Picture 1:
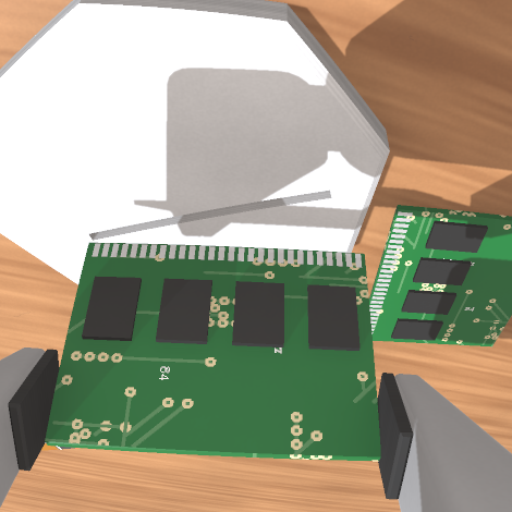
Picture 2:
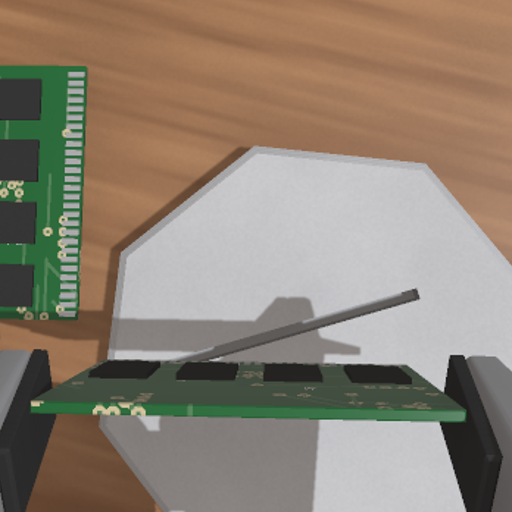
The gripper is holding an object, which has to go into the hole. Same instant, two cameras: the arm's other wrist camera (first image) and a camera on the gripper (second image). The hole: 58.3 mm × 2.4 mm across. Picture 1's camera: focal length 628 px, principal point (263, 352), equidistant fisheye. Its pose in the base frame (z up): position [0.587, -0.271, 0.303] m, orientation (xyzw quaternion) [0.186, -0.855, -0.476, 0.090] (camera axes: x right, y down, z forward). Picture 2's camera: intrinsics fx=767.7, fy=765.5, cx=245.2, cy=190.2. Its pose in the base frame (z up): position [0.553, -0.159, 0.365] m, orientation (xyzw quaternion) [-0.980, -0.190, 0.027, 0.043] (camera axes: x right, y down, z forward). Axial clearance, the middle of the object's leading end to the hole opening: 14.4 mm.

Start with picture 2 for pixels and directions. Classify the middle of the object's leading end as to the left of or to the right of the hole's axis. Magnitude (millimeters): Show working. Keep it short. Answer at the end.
Leading end at (254, 366), hole at (284, 332)
Gap along the axis ≈ 14.4 mm
Pushed straight in, it lands at (256, 356)
Its miss has a component of 28.4 px left
Scale that way ≈ 4.79 px/mm
Offset = 28.4 / 4.79 = 5.9 mm
Answer: Left, 5.9 mm
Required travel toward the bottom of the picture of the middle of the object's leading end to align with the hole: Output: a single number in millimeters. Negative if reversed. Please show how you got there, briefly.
Leading end at (254, 366), hole at (284, 332)
Gap along the axis ≈ 14.4 mm
Pushed straight in, it lands at (256, 356)
Its miss has a component of 24.6 px toward the bottom of the picture
Scale that way ≈ 4.84 px/mm
Offset = 24.6 / 4.84 = 5.1 mm
Answer: -5.1
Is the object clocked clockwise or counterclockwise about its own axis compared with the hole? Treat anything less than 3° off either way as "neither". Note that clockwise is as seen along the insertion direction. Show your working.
Across its leading end, its midline runs from (109, 363) to (401, 368)
Matched to the hole, that would run from (114, 406) to (395, 325)
So it's rolled about 17° clockwise
Answer: Clockwise
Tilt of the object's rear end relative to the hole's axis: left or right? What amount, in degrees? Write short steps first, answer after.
Leading end at (254, 366)
30 mm back along its center line: (249, 392)
If it were straight, that would be at (249, 392)
The difference has a component of 0.0 px right
At about 6.61 px/mm, that's 0.0 / 6.61 = 0.0 mm
Its rear end leans asin(0.0 / 30) = 0° that way
Answer: 0°
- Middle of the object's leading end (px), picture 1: (225, 248)
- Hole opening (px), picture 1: (203, 215)
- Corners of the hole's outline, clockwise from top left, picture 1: (88, 233), (329, 190), (331, 198), (93, 240)
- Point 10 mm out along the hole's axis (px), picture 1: (199, 247)
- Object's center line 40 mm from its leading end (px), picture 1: (212, 425)
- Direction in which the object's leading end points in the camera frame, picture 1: [0.02, -0.85, 0.53]
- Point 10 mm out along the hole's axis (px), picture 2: (285, 337)
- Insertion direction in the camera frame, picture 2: [0.04, 0.09, 0.99]
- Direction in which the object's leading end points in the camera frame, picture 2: [0.04, 0.09, 0.99]
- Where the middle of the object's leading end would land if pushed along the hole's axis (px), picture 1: (229, 199)
